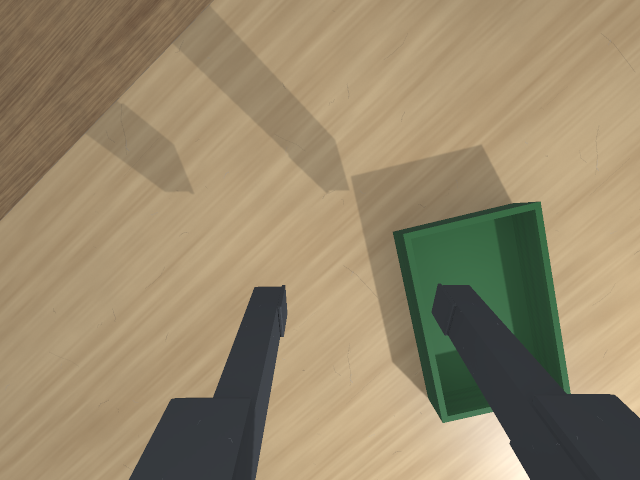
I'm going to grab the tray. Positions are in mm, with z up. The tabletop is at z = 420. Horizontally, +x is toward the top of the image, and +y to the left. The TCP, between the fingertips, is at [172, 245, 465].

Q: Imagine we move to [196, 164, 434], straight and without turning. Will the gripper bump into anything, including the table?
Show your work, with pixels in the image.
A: Path of the gripper's tip: [360, 298] to [477, 247]
Height above the table: 45 mm to 14 mm
After 69 mm, a finger hits the tray at [543, 259].
Answer: Yes.

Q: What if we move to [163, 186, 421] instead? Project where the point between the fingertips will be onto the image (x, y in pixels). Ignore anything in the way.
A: [432, 290]

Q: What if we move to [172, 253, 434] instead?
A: [340, 283]

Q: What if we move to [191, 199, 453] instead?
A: [437, 260]
